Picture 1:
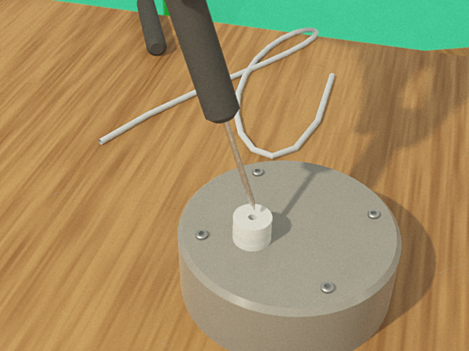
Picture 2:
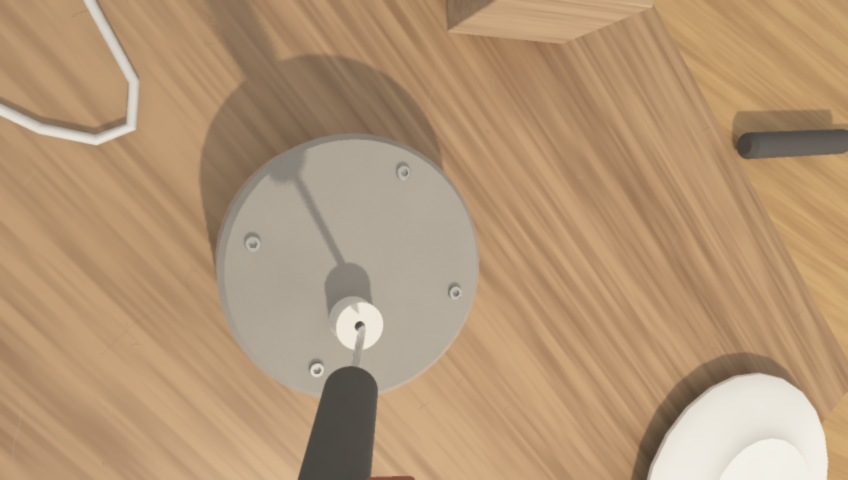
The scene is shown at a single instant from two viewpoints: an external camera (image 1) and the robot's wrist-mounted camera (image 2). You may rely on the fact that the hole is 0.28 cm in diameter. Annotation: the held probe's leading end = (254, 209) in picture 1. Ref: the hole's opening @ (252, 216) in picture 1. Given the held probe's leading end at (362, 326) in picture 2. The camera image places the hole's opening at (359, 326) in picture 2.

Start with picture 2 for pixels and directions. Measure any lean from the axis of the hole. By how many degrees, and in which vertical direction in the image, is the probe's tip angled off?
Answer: 8° up
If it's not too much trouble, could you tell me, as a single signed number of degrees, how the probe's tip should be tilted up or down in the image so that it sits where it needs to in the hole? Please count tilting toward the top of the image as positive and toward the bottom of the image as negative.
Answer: -8°
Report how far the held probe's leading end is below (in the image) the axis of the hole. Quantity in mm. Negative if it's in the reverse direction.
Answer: -1
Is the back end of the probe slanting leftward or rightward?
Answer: It slants leftward.
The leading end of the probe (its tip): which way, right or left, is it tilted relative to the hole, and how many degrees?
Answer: Right, 18°
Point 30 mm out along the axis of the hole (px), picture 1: (255, 140)
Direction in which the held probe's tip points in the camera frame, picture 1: [0.28, 0.84, 0.45]
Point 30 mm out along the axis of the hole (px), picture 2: (395, 358)
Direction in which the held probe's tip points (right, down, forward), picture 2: [-0.03, -0.22, 0.98]
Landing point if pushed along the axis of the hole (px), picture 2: (360, 324)
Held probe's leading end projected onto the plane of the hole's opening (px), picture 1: (254, 216)
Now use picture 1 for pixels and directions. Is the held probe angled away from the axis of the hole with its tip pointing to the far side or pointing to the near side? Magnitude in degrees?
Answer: Near side, 10 degrees
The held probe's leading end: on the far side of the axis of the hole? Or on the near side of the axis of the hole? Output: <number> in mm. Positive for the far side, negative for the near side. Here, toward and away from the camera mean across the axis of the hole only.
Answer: 0
